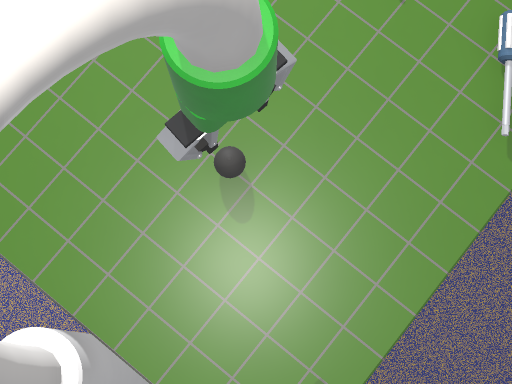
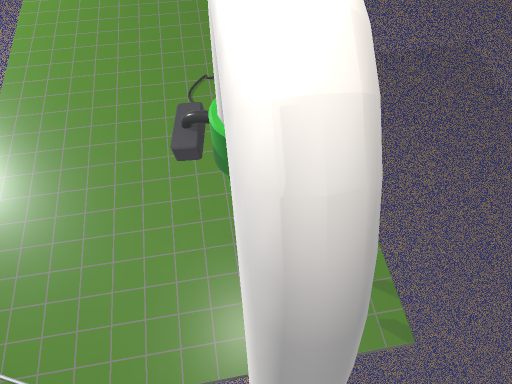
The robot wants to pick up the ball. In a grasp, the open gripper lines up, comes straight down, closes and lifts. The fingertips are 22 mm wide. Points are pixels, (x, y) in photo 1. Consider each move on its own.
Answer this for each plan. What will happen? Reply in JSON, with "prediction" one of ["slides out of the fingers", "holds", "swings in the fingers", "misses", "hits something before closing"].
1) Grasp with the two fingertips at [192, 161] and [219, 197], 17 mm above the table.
{"prediction": "misses"}
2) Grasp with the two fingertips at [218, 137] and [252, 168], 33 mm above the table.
{"prediction": "misses"}
